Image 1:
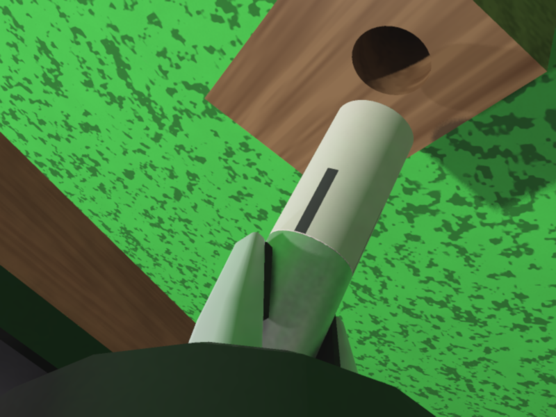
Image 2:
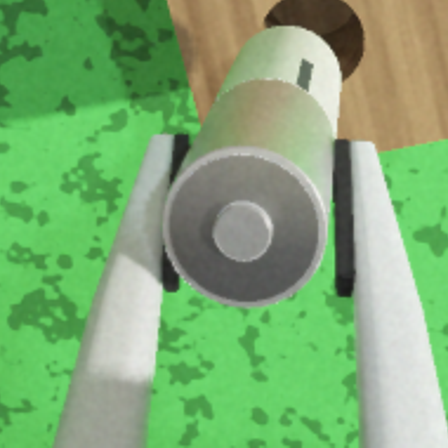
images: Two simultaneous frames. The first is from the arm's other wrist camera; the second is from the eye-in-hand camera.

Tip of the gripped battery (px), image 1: [374, 128]
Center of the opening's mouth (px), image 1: [390, 62]
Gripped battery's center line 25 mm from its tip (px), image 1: [330, 216]
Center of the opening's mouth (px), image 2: [311, 41]
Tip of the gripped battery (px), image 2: [286, 78]
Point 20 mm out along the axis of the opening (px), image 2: [311, 82]
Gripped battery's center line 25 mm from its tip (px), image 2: [274, 122]
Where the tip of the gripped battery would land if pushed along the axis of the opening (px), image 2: [289, 38]
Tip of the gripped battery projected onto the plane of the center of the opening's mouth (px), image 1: [398, 76]
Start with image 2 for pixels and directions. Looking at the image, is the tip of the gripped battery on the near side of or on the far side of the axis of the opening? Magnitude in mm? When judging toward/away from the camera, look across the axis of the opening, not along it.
0.4 mm to the near side
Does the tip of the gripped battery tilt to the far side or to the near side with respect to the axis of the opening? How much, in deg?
7.4° to the far side
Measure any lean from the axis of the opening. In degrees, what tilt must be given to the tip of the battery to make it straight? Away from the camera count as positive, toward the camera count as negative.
-7.4°
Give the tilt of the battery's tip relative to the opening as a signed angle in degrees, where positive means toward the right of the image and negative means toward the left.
+2.8°
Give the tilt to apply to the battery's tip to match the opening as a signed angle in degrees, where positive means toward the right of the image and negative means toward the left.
-2.8°
